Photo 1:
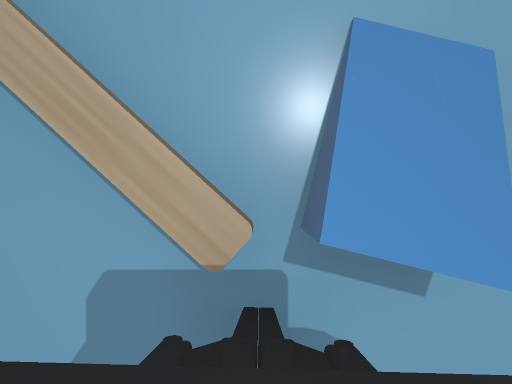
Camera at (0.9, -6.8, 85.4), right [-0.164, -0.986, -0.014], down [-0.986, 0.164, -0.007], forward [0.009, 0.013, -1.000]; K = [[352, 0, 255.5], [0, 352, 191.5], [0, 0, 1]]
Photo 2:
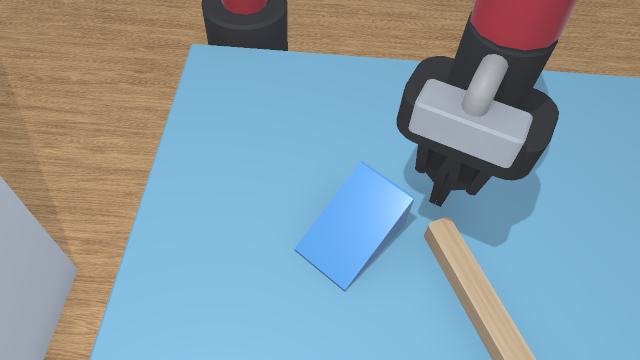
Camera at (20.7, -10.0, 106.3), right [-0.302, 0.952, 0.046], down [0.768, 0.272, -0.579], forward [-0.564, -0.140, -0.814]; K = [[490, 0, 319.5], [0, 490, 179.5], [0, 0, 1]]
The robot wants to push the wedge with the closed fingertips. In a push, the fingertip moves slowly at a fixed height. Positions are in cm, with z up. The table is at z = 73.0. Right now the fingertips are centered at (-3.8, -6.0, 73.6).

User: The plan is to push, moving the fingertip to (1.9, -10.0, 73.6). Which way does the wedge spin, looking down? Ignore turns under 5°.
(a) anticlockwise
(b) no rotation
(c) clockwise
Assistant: c

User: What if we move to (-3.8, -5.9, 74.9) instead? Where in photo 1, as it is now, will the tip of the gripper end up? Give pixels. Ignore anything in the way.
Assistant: (255, 355)

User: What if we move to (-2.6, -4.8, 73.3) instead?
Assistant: (220, 304)
